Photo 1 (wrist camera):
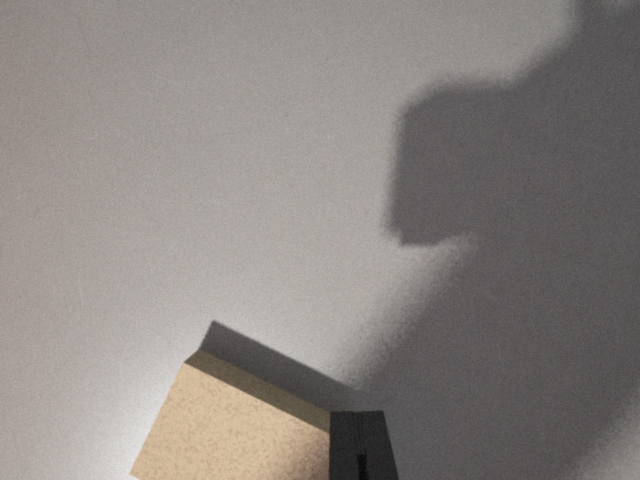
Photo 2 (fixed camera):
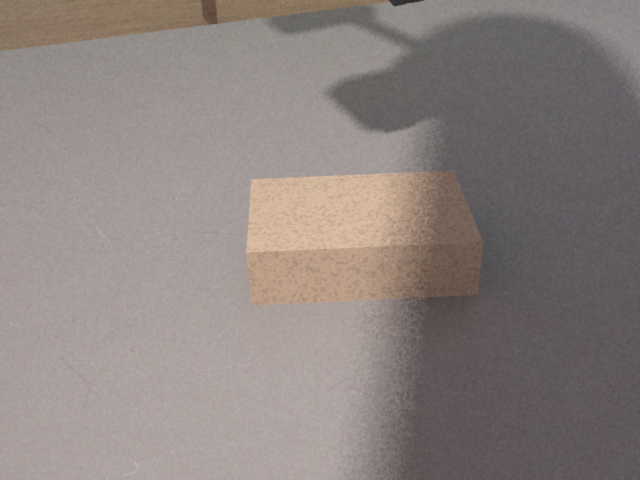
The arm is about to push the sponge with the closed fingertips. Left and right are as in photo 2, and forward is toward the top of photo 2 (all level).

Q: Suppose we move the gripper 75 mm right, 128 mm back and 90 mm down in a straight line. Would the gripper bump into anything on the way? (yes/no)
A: no
